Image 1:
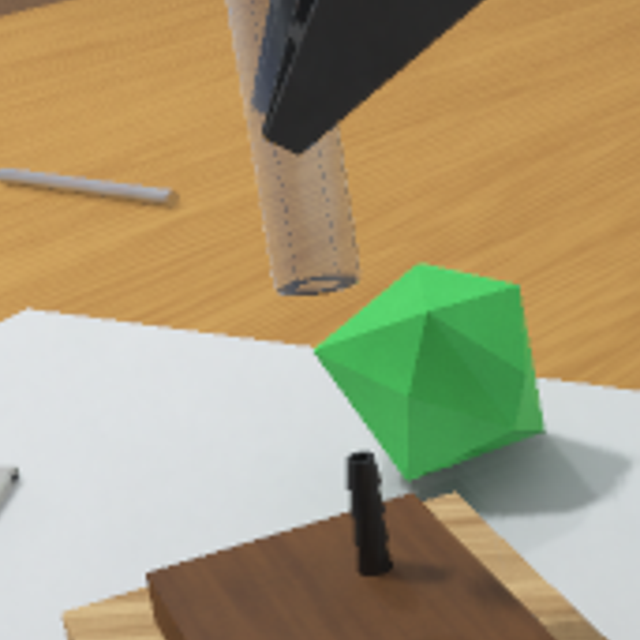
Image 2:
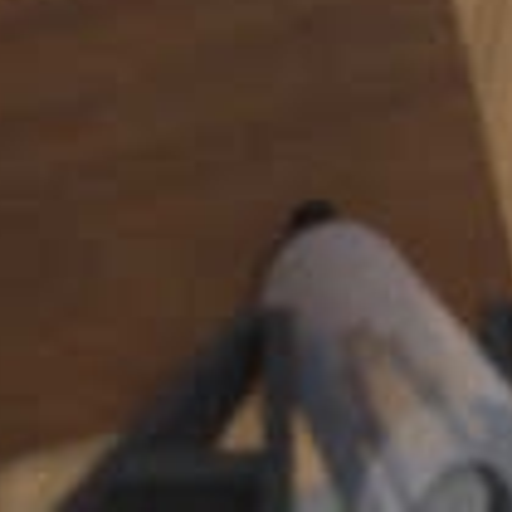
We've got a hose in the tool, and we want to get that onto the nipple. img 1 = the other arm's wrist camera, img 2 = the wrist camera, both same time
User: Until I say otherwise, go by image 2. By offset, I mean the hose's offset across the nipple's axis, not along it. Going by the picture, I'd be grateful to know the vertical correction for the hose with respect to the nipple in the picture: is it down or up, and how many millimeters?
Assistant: Down, 1.9 mm

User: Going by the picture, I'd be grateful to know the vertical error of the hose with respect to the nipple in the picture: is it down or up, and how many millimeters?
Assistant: Up, 1.9 mm

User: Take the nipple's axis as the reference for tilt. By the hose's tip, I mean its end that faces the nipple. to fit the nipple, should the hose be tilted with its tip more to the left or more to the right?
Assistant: right

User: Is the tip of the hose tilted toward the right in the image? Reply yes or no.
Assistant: no

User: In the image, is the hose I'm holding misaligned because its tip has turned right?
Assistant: No

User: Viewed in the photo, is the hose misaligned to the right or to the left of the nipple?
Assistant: Right

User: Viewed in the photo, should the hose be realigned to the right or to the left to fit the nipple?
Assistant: Left

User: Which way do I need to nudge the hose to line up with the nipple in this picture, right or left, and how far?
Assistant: Left, 1.6 mm
